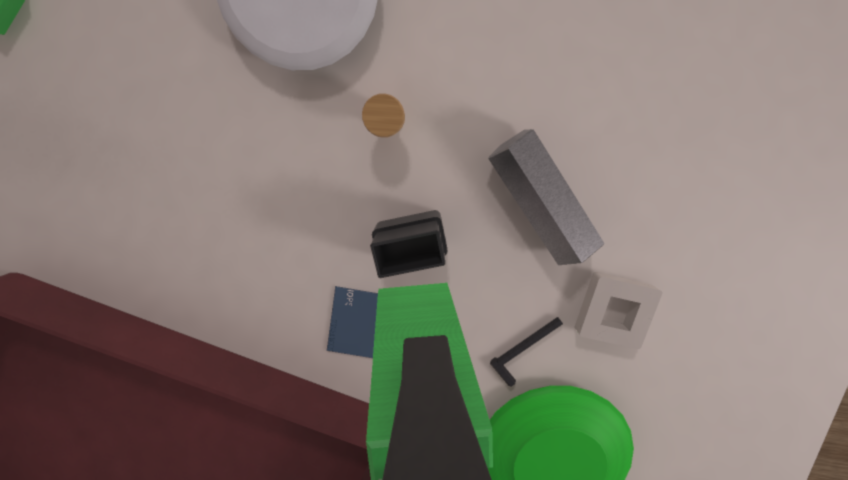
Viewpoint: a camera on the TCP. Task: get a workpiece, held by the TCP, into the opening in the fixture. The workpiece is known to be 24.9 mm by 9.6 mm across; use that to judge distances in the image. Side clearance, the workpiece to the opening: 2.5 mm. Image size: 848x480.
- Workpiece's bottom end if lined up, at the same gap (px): [402, 290]
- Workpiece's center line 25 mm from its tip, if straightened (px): [411, 326]
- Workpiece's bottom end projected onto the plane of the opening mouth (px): [416, 259]
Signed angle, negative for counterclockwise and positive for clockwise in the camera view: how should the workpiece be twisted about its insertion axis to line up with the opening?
-8°
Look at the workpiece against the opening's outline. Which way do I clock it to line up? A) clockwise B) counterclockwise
B
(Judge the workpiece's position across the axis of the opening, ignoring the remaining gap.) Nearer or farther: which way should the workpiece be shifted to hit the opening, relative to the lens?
Nearer
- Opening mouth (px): [408, 254]
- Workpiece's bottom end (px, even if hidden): [413, 296]
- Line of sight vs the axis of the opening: 16 degrees
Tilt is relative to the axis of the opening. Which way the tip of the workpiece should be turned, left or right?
It should be turned to the right.
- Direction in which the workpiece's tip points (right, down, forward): [-0.07, -0.29, 0.95]
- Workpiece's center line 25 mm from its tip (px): [417, 330]
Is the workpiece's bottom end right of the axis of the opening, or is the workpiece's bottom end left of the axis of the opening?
Right
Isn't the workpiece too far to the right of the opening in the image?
Yes
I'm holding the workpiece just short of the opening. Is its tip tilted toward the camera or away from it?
Toward the camera.
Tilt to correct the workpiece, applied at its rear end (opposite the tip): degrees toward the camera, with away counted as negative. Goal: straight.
3°
